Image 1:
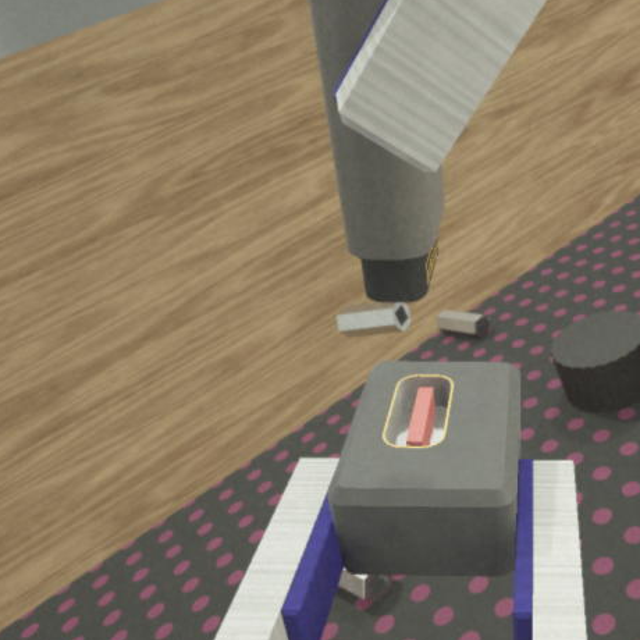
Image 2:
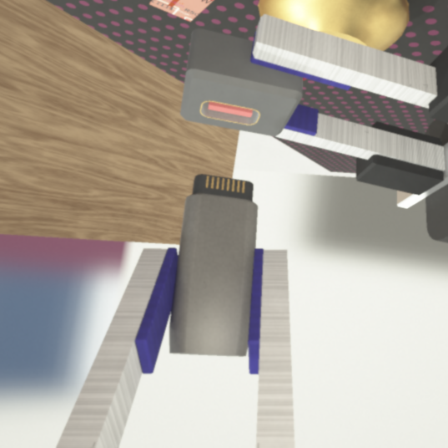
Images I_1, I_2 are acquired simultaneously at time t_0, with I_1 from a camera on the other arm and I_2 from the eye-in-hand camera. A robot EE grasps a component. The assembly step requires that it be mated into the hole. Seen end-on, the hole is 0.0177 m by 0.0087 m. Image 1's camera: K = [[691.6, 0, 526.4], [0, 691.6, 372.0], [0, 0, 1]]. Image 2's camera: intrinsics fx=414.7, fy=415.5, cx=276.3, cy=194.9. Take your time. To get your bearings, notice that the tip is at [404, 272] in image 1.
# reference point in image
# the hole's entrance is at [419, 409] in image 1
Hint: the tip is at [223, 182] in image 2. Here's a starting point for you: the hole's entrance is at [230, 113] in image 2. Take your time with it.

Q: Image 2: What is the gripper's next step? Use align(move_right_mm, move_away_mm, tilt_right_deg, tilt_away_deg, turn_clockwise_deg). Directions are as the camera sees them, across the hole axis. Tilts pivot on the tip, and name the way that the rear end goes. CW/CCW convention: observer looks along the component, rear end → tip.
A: align(-0.1, -0.1, 0, 0, 0)
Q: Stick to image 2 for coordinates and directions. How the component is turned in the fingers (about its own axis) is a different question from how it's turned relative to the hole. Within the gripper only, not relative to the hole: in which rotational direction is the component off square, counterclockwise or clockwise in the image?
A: Clockwise
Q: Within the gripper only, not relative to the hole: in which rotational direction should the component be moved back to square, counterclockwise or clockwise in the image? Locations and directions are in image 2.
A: Counterclockwise
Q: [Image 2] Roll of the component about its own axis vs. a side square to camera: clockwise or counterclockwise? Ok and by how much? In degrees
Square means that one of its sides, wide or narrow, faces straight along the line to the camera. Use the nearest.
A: Clockwise, 8°
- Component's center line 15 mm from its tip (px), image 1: [392, 163]
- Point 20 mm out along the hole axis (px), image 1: [407, 295]
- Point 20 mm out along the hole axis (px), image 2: [224, 171]
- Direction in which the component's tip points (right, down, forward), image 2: [0.03, -0.92, 0.39]
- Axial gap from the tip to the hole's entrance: 23.6 mm
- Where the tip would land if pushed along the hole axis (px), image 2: [230, 113]
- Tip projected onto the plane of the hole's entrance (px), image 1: [419, 409]
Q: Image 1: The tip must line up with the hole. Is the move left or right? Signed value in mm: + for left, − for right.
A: -0.1
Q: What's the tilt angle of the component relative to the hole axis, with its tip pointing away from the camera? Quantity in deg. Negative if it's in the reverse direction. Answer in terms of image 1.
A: 0
